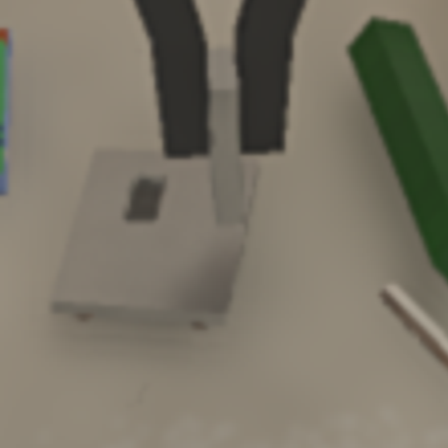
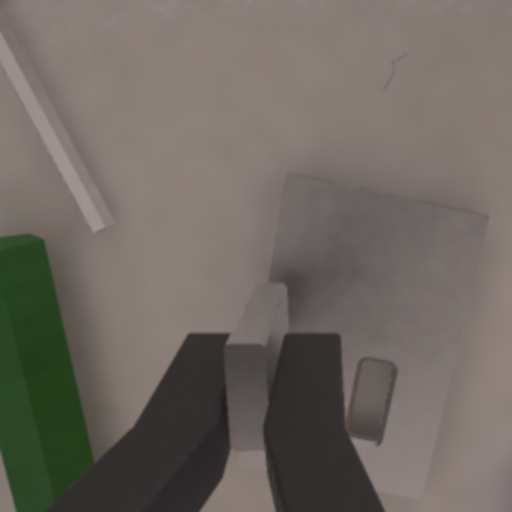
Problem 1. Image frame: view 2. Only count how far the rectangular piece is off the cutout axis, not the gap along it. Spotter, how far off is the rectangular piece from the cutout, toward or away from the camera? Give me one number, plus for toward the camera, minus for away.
+11.6 mm

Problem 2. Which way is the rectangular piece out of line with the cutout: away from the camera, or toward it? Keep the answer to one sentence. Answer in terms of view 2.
It is out of line toward the camera.

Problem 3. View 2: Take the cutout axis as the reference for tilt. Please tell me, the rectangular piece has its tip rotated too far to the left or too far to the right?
Too far to the left.

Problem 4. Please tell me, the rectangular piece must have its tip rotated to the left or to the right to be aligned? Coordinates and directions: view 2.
To the right.

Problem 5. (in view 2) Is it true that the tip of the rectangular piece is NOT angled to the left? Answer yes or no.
no

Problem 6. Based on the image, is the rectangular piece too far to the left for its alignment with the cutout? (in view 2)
Yes

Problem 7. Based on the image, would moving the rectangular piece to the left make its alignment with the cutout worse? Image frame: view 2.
Yes

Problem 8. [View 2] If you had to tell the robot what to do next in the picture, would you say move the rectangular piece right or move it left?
I'd say move it right.

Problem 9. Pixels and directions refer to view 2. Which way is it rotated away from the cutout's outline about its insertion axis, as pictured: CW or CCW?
CCW
